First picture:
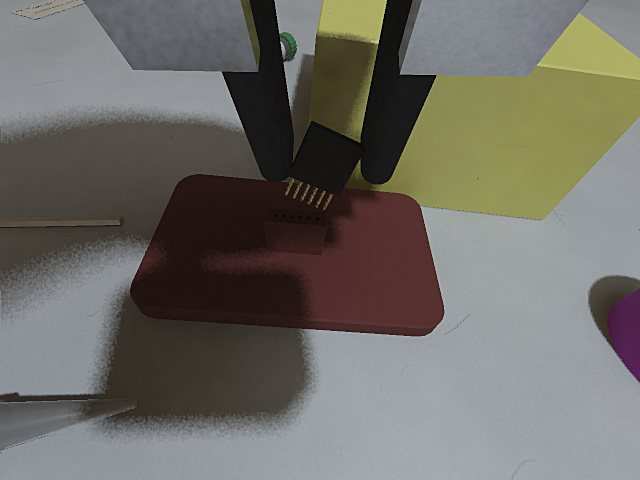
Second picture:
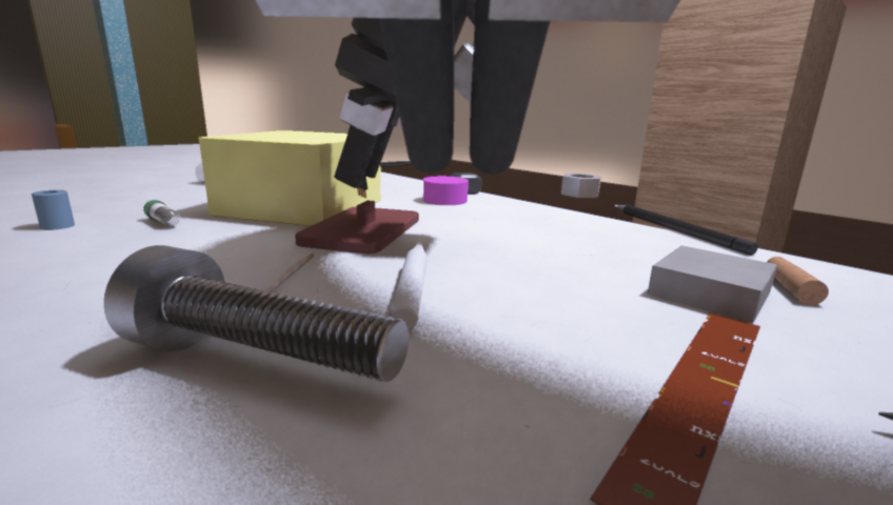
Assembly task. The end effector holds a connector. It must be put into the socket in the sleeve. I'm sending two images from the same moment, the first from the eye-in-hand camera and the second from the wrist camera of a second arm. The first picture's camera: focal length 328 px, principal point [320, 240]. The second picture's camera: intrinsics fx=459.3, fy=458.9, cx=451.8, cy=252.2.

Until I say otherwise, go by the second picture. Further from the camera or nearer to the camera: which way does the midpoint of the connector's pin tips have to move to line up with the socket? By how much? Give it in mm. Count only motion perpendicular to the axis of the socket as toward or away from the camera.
nearer, 3.4 mm

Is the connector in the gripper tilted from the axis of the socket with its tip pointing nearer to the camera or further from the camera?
nearer

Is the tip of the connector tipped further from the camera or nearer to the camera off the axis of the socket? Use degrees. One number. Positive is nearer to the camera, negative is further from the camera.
25

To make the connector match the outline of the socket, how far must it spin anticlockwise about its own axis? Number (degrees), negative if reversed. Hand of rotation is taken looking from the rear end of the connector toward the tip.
0

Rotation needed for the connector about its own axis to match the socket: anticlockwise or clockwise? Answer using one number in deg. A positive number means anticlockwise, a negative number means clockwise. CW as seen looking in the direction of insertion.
0
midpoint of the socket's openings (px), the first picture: [296, 216]
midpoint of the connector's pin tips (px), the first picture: [305, 202]
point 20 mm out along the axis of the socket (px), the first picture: [300, 165]
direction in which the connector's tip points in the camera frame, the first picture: [-0.43, 0.75, 0.50]
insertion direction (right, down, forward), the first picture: [-0.10, 0.63, 0.77]
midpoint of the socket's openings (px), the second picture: [365, 202]
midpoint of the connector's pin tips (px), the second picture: [362, 197]
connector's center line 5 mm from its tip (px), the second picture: [361, 190]
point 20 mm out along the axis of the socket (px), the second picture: [365, 174]
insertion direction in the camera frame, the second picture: [-0.03, 0.95, 0.31]
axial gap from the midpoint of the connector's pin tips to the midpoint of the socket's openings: 3.4 mm
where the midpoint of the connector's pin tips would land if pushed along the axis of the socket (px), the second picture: [362, 201]
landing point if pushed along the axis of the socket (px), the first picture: [304, 209]

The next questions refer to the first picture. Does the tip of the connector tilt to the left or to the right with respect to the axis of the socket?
left
